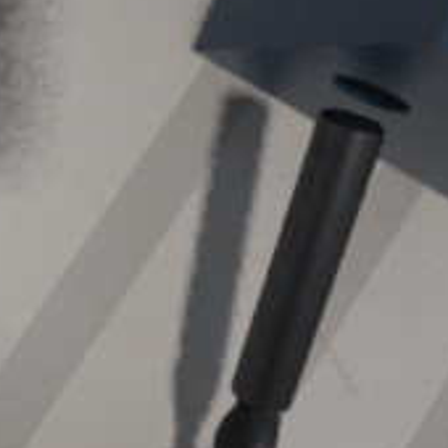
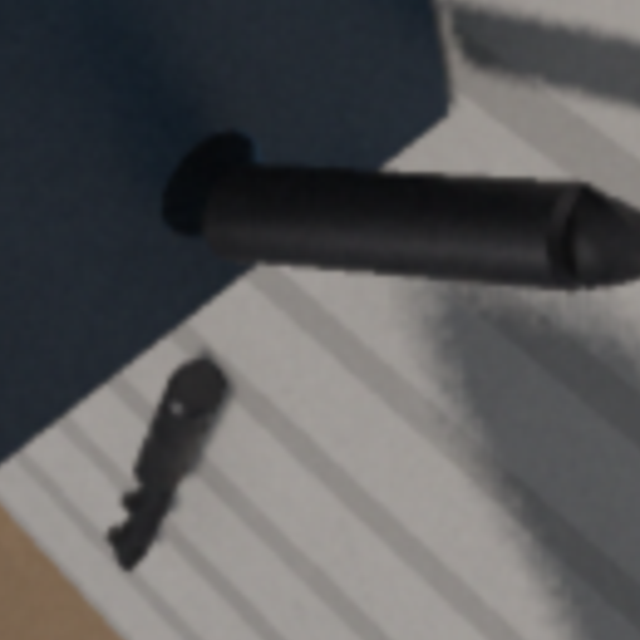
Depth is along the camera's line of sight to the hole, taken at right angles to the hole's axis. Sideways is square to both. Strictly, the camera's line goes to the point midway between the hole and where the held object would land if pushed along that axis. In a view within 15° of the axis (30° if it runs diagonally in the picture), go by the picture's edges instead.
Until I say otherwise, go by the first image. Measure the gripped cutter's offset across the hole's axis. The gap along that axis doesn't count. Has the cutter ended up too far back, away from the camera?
No
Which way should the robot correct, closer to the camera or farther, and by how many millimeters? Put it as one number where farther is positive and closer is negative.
+0.7 mm
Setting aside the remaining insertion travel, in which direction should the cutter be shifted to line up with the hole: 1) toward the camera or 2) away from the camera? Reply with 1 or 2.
2
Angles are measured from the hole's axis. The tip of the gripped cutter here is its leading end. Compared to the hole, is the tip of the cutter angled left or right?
Left.
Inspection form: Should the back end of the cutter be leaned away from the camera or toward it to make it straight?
The back end should be leaned 20° toward the camera.
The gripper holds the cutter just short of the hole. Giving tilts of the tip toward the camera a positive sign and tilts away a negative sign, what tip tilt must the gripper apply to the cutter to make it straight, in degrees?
-20°
